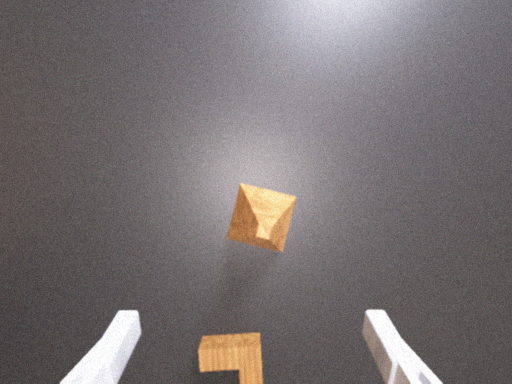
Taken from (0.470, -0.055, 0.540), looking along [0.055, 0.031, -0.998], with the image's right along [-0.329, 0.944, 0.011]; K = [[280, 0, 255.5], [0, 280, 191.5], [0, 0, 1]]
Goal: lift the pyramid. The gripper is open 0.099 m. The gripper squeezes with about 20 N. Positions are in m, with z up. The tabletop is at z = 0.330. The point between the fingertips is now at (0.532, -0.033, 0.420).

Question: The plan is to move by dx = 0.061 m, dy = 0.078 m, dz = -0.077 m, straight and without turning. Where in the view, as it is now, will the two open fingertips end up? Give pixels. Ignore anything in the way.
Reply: (257, 375) and (391, 375)

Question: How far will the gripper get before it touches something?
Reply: About 0.116 m

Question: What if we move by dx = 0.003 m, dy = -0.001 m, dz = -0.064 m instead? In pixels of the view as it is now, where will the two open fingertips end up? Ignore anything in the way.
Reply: (175, 275) and (322, 276)

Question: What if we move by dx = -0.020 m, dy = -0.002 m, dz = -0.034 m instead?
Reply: (172, 256) and (348, 257)

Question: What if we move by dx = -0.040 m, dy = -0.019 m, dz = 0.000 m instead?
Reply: (126, 223) and (354, 224)

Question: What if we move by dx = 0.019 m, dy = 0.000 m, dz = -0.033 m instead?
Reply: (153, 322) and (328, 321)

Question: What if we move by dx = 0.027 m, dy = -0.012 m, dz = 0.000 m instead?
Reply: (96, 368) and (318, 368)

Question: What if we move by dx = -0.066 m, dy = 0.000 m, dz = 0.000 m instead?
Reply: (187, 180) and (417, 181)

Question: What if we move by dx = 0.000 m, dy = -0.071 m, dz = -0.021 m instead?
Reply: (22, 256) and (218, 257)
